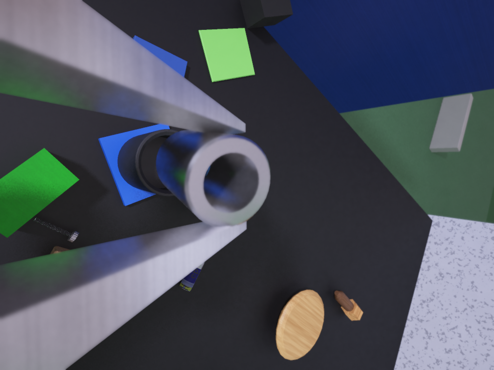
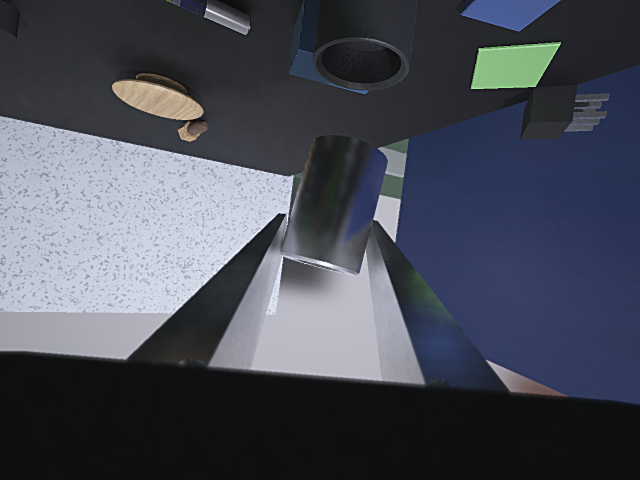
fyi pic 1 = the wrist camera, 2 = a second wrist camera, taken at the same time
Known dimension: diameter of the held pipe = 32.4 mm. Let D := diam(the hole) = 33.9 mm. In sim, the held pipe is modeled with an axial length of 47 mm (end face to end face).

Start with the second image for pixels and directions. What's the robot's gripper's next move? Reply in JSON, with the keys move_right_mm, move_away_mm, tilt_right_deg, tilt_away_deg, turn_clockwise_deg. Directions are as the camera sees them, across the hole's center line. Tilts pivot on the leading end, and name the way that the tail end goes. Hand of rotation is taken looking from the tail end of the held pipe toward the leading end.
{"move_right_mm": -0.1, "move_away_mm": 5.1, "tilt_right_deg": 8, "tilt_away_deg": 8, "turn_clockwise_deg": 0}
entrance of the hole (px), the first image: (170, 163)
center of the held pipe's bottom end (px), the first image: (190, 163)
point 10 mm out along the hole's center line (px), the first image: (177, 163)
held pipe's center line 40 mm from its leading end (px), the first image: (223, 179)
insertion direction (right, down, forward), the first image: [-0.60, -0.07, 0.80]
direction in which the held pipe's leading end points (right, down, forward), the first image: [-0.48, -0.21, 0.85]
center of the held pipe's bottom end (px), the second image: (348, 155)
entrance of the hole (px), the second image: (359, 68)
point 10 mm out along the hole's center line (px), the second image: (356, 91)
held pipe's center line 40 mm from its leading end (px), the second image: (323, 248)
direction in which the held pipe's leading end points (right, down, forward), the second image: [0.26, -0.96, 0.12]
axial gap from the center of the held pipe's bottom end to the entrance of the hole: 38.5 mm
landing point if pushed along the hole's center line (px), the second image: (361, 62)
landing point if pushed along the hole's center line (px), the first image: (162, 163)

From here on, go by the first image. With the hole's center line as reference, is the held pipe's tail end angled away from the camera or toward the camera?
toward

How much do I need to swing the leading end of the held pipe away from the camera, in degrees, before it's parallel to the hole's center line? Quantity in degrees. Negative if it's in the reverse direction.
-7.9
